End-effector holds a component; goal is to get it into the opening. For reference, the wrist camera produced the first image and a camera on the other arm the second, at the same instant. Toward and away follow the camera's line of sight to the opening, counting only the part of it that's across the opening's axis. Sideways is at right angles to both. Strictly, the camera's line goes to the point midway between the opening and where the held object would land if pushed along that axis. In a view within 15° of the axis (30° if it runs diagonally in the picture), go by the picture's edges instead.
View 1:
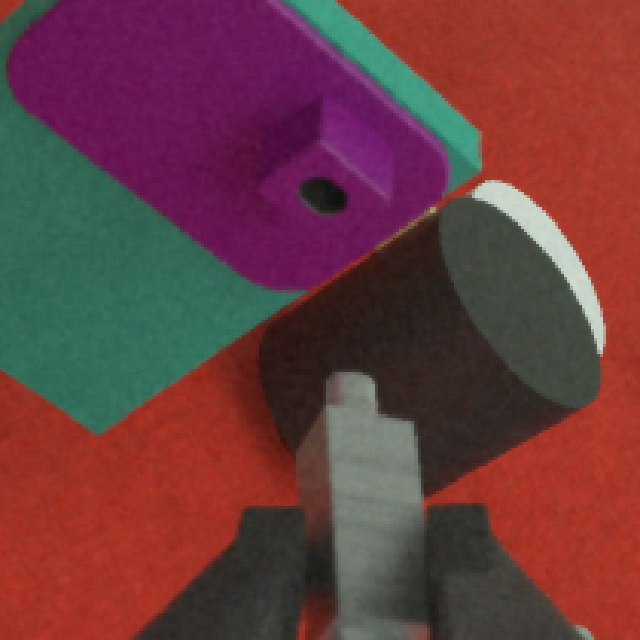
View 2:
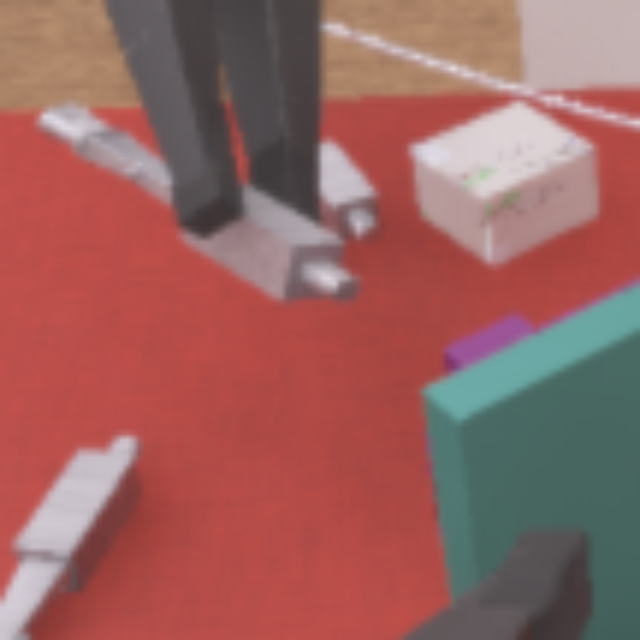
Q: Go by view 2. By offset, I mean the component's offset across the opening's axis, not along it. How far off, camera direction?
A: 3.5 mm too close to the camera.

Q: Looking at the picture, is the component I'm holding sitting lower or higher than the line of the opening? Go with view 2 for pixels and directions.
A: lower

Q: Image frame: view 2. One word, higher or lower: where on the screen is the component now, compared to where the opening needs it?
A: lower

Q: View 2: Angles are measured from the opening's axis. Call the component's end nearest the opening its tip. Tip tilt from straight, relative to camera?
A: 4.4° away from the camera.

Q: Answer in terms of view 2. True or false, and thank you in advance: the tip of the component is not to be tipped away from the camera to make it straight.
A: True

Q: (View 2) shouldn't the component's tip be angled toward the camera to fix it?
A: yes

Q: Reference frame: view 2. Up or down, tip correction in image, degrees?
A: Down 6.7°
